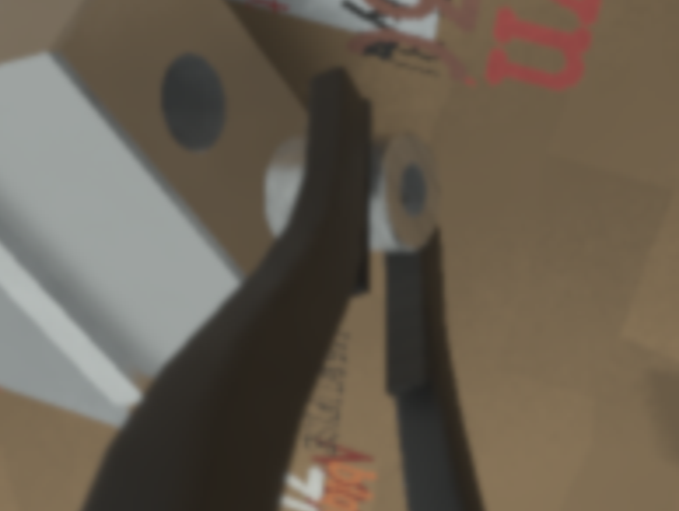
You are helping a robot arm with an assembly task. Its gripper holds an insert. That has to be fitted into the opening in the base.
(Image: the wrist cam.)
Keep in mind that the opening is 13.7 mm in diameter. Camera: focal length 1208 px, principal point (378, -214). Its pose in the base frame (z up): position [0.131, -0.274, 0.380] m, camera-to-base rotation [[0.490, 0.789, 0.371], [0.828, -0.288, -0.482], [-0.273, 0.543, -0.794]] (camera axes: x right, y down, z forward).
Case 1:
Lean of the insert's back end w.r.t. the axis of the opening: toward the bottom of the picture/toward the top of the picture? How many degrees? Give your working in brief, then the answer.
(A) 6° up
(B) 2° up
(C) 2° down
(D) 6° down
Leading end at (298, 192)
10 mm back along its center line: (365, 191)
If it were straight, that would be at (364, 182)
The difference has a component of 8.9 px toward the bottom of the picture
At about 8.71 px/mm, that's 8.9 / 8.71 = 1.0 mm
Its back end leans asin(1.0 / 10) = 6° that way, so its leading end points toward the top of the picture
Answer: D
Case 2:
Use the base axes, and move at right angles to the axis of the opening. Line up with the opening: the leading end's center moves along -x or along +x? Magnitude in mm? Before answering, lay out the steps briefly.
Move toward the bottom of the picture ≈ -13.8 mm, along [0.74, 0.00, 0.67]
Move to the far side ≈ 7.2 mm, along [0.67, 0.00, -0.74]
x: -13.8 × 0.74 + 7.2 × 0.67 = -5.4 mm
Answer: -x, 5.4 mm
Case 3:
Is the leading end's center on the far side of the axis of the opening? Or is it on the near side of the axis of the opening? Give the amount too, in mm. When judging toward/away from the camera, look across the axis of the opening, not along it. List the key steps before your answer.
Leading end at (298, 192), opening at (194, 102)
Gap along the axis ≈ 20.9 mm
Pushed straight in, it lands at (173, 212)
Its miss has a component of 35.5 px to the near side
Scale that way ≈ 4.95 px/mm
Offset = 35.5 / 4.95 = 7.2 mm
Answer: Near side, 7.2 mm
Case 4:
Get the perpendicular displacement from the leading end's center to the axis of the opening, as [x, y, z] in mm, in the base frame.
[-5.4, 0.0, -14.6]
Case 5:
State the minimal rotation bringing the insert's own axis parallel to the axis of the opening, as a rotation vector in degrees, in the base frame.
[-4, 0, 4]
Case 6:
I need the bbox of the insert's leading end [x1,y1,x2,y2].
[265, 137, 329, 250]
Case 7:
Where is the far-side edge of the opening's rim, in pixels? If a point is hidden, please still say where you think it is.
(225, 97)
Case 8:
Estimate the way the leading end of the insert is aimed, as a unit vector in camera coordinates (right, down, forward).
[-0.84, 0.19, 0.51]
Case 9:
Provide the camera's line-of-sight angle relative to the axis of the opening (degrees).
49°
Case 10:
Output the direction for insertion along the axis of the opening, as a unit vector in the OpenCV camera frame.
[-0.83, 0.29, 0.48]
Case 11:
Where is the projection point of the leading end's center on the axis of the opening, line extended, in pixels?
(313, 76)
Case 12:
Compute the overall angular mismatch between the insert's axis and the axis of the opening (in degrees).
6°
